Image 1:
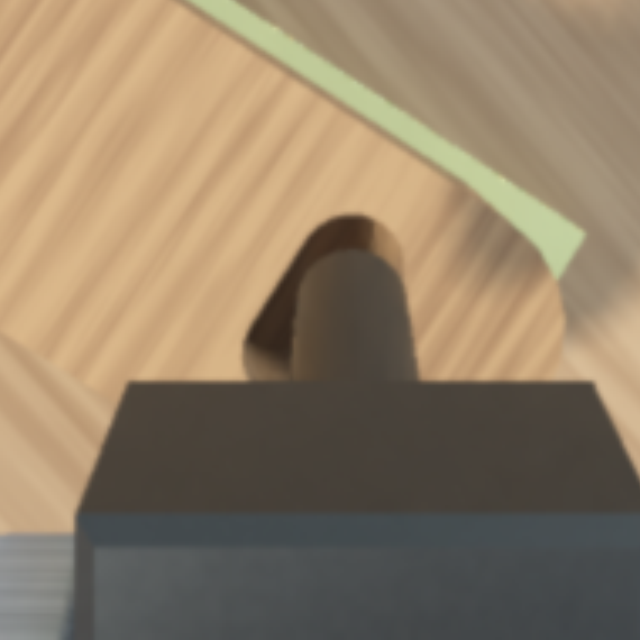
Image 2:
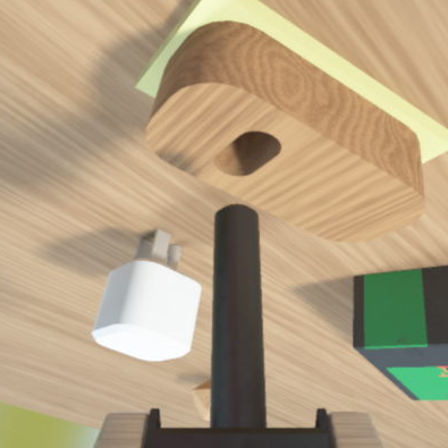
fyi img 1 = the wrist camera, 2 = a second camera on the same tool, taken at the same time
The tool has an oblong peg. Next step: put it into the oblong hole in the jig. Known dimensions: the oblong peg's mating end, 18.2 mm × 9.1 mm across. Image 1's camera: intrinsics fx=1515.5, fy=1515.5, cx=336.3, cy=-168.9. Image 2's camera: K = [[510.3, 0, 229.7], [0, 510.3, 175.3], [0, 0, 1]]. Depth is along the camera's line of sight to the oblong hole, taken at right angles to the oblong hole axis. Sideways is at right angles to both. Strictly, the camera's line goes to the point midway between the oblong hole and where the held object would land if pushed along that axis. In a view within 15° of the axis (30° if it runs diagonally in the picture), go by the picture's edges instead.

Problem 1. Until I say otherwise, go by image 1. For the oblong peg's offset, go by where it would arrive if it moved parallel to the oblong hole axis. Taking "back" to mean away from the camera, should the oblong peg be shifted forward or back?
back
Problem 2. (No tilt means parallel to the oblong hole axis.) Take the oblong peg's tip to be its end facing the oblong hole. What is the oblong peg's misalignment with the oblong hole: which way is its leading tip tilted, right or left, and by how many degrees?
Right, 7.7 degrees
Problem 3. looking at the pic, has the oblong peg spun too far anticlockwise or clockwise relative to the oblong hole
anticlockwise
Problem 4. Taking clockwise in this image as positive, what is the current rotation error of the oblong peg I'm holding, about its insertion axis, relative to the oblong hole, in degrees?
-33.7°
